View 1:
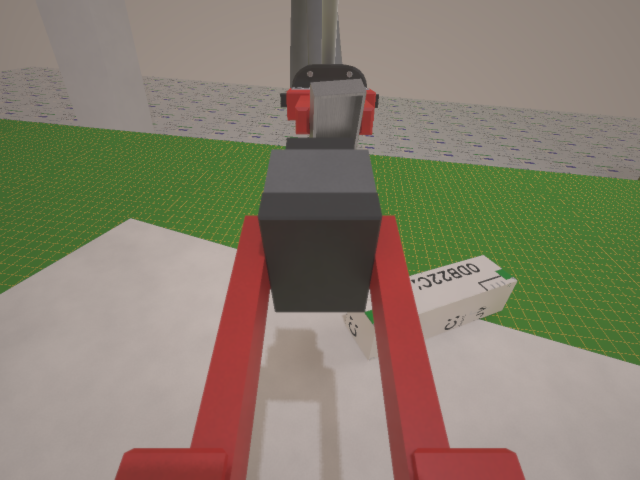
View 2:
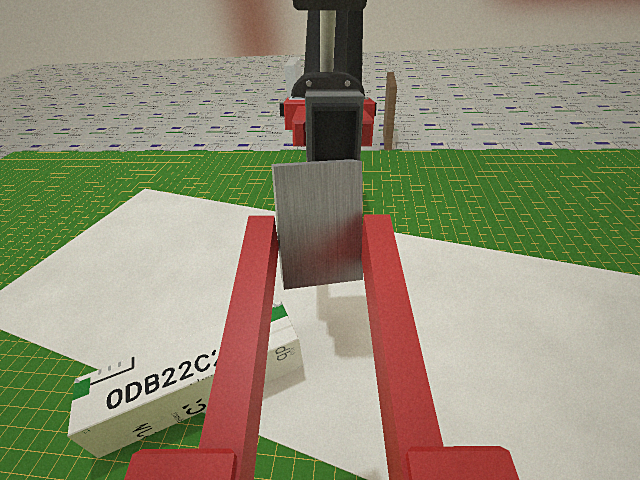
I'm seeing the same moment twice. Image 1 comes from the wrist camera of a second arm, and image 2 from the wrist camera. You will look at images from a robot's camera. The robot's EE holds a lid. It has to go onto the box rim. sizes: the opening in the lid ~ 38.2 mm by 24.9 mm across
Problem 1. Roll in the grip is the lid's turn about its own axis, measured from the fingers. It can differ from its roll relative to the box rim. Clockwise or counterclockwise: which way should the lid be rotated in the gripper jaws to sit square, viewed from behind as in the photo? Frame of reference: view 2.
Clockwise

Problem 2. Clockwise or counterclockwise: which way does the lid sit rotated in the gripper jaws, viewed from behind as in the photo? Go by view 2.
Counterclockwise

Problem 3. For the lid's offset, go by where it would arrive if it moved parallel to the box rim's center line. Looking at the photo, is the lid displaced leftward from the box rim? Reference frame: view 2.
Yes

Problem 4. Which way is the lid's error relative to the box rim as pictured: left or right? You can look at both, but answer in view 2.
Left

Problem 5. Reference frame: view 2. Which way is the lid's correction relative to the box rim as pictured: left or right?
Right

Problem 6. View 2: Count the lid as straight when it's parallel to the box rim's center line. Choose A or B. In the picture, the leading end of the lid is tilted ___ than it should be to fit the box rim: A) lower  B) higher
A

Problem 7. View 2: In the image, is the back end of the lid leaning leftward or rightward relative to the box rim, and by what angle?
Rightward, 11.1°

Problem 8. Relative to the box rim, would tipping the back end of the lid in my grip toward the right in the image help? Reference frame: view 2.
No

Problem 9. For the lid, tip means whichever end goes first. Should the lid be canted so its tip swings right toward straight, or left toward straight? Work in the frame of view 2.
Right

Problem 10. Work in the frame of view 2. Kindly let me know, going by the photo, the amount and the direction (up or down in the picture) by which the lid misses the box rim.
Down, 12 mm

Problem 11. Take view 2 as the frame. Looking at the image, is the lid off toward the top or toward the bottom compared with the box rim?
It's off toward the bottom of the image.

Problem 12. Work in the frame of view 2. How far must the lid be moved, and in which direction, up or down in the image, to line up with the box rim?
12 mm up
